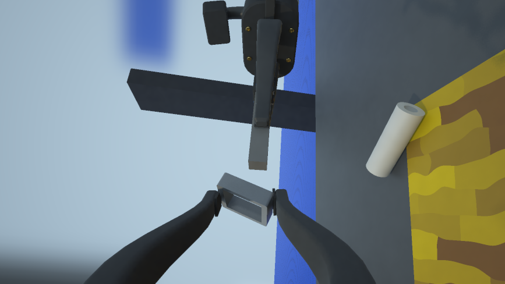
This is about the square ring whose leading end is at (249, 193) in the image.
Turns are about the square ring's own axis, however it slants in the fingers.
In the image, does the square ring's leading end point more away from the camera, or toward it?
Away
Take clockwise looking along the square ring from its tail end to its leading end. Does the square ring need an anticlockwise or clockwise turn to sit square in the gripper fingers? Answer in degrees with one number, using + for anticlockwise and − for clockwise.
1
